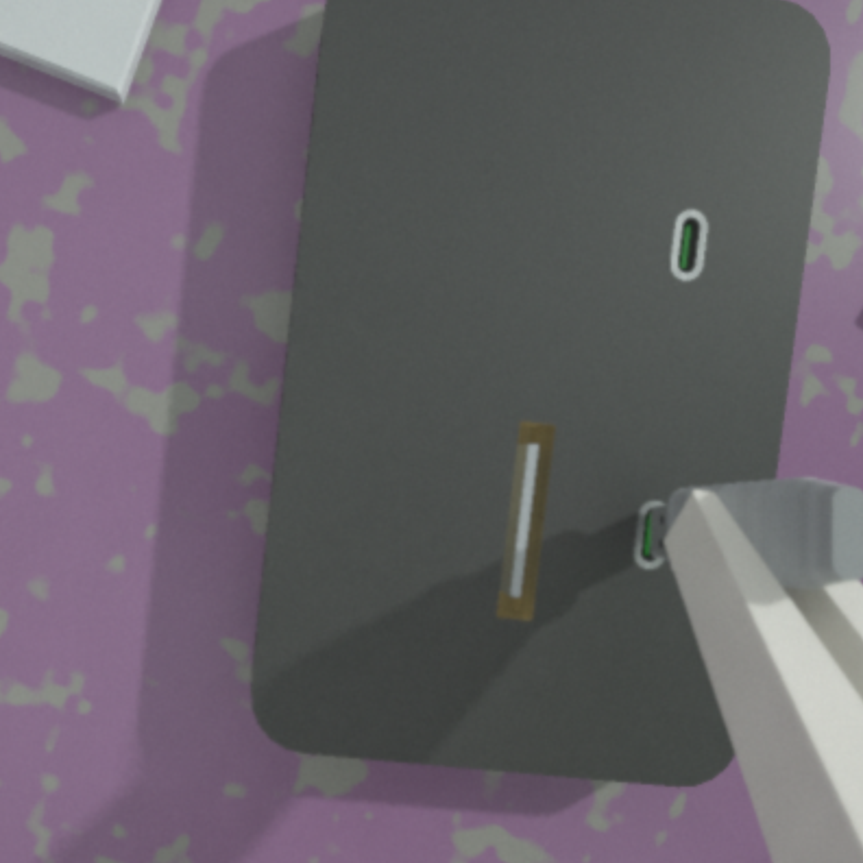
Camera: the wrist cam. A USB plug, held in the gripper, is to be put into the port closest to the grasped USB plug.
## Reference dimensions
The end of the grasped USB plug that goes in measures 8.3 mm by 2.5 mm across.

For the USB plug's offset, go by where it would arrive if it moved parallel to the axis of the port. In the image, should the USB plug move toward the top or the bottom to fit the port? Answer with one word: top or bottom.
bottom
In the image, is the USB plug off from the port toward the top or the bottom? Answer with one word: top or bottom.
top
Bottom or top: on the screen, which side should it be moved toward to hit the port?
bottom
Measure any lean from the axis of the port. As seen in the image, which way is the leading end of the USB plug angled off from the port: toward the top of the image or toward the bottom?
bottom
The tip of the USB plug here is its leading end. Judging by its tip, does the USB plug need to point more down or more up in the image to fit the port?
up
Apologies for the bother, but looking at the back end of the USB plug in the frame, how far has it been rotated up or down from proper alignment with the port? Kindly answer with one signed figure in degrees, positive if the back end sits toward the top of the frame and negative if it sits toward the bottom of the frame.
+6°
